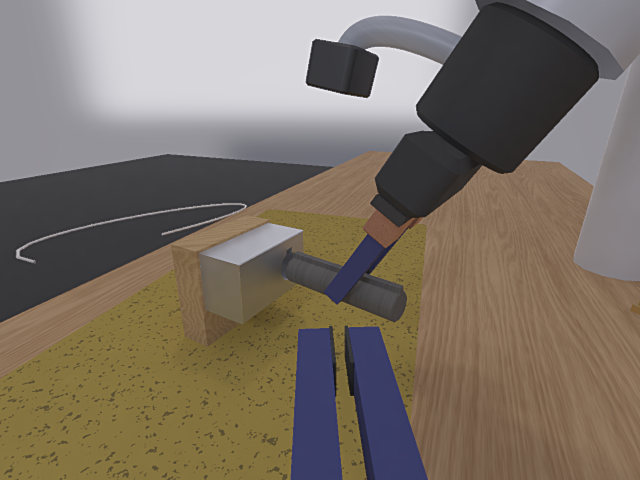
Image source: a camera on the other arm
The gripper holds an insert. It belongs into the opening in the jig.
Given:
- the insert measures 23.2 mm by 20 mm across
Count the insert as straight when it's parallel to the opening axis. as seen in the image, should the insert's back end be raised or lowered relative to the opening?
it should be raised.

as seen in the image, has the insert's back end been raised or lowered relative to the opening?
it's been lowered.

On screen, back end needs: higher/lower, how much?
Higher, 4°

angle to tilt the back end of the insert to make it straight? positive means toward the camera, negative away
-8°
